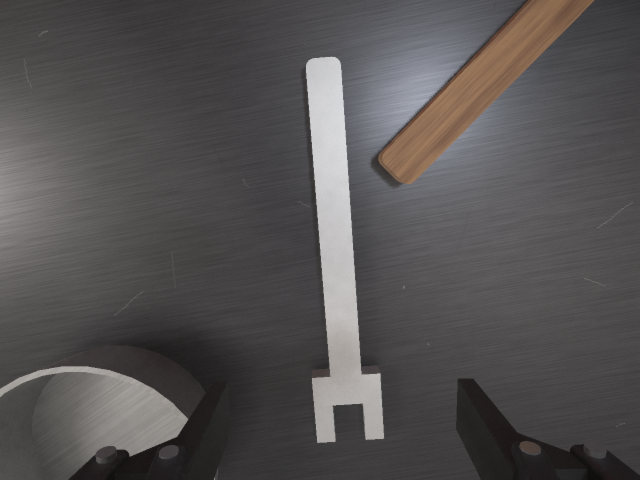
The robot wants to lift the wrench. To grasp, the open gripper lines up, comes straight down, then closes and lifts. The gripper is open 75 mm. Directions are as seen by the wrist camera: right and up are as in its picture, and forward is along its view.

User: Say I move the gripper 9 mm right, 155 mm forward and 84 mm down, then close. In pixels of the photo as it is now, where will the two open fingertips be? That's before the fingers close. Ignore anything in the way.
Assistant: (288, 444) and (398, 443)

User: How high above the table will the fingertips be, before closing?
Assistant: 9 mm

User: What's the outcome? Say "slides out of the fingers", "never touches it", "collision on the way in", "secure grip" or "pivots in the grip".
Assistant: pivots in the grip
